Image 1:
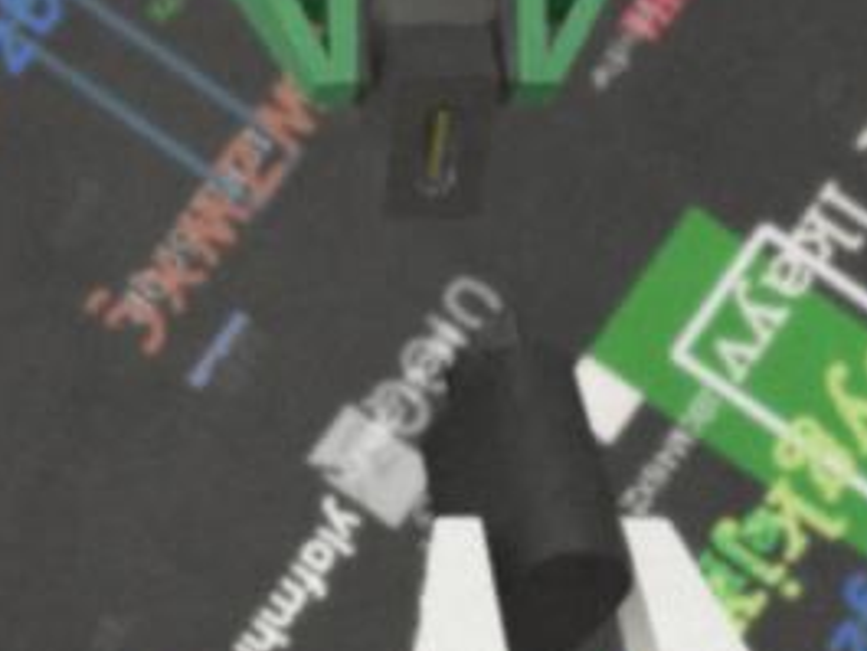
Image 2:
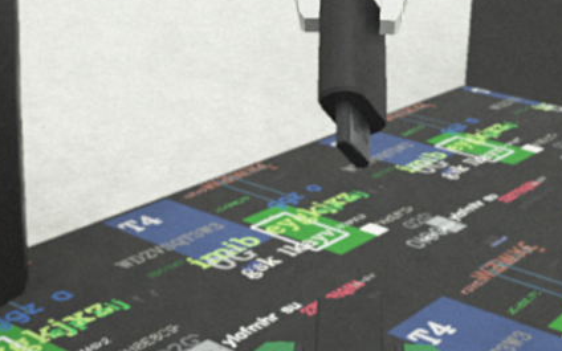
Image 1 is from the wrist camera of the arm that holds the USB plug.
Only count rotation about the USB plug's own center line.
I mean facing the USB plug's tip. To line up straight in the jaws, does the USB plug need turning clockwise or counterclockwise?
clockwise
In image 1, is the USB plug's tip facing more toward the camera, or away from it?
away
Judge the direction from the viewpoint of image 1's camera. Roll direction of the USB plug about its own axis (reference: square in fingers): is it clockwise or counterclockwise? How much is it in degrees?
clockwise, 25°
